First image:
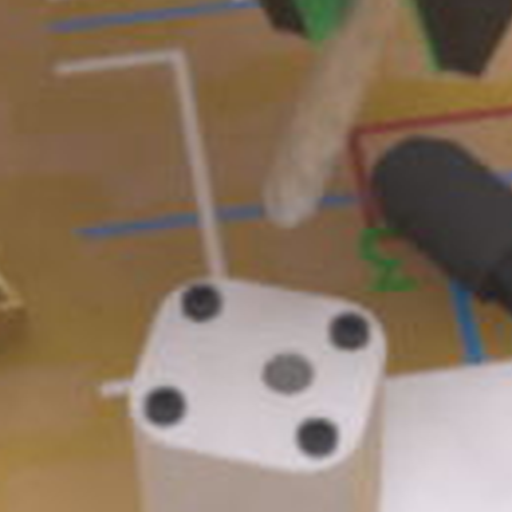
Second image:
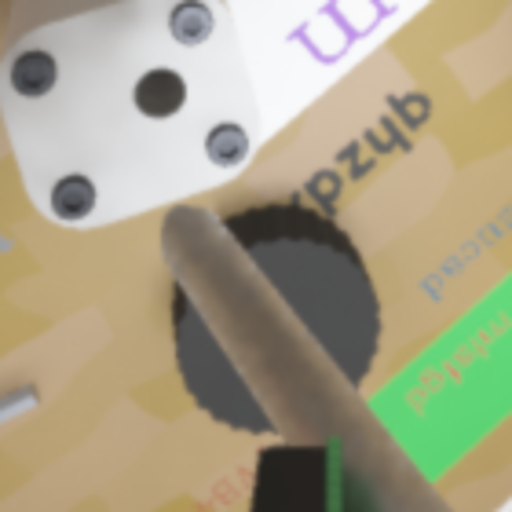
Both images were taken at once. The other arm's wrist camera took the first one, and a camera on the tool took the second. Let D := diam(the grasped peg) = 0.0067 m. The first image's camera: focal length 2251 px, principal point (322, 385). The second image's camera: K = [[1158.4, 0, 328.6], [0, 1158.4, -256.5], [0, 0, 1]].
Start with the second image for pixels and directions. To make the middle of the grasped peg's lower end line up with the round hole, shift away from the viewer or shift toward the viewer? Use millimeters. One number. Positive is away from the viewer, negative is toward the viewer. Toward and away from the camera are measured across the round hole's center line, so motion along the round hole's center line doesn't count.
0.0
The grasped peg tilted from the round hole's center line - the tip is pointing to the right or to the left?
Left
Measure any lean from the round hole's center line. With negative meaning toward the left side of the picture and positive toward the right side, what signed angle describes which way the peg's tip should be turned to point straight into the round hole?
+15.5°
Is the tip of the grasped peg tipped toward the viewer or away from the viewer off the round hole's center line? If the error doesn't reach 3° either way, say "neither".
neither
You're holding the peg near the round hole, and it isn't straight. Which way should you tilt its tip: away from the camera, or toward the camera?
away
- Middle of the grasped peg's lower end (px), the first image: (282, 216)
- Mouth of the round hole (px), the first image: (288, 373)
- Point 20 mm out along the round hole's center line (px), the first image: (285, 283)
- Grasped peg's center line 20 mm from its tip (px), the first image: (319, 127)
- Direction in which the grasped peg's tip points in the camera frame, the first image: [-0.23, 0.45, 0.86]
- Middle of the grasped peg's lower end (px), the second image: (177, 220)
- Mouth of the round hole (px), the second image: (160, 93)
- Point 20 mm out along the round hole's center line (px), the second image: (170, 162)
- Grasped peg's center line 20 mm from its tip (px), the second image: (252, 323)
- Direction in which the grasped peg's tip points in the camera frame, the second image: [-0.45, -0.10, 0.89]
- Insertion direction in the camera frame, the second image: [-0.20, -0.11, 0.97]
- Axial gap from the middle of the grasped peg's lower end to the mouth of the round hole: 33.5 mm
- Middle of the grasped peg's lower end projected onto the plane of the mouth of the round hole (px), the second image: (160, 93)
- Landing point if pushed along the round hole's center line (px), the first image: (288, 373)
